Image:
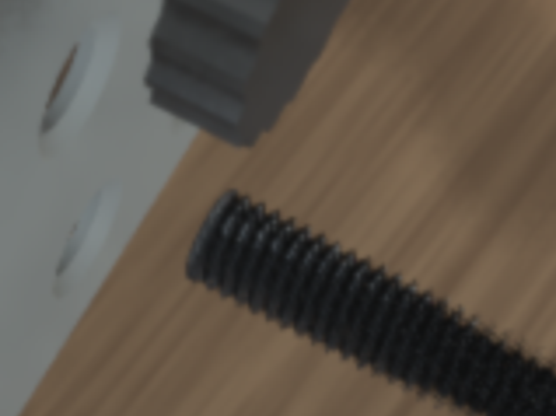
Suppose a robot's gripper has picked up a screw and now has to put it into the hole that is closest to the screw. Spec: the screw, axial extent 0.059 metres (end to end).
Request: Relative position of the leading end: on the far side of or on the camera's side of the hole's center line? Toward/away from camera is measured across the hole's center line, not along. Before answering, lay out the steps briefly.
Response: Leading end at [208, 232], hole at [87, 238]
Gap along the axis ≈ 14.4 mm
Pushed straight in, it lands at [98, 176]
Its miss has a component of 18.3 px towards the camera
Scale that way ≈ 2.09 px/mm
Offset = 18.3 / 2.09 = 8.8 mm
So: Camera's side

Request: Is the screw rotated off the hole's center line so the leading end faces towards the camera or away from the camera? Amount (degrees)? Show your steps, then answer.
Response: If it were straight, the screw would be seen about 80° from end-on
It's seen about 78° from end-on
Its tail end leans 80 - 78 = 2° towards the camera, so its leading end points away from the camera
So: 2° away

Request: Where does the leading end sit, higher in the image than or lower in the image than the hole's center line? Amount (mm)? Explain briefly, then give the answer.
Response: Leading end at [208, 232], hole at [87, 238]
Gap along the axis ≈ 14.4 mm
Pushed straight in, it lands at [98, 176]
Its miss has a component of 60.1 px up in the image
Scale that way ≈ 8.58 px/mm
Offset = 60.1 / 8.58 = 7.0 mm
So: 7.0 mm higher

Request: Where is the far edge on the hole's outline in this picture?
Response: [98, 243]

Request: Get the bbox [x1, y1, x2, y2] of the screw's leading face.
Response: [183, 186, 234, 278]

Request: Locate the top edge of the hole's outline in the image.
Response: [111, 191]

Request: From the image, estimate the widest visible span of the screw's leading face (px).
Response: 102

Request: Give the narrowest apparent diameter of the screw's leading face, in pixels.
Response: 21

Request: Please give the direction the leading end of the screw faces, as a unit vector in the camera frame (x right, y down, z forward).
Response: [-0.86, -0.48, 0.19]

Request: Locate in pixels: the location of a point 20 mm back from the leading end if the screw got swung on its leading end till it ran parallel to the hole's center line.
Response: [366, 313]
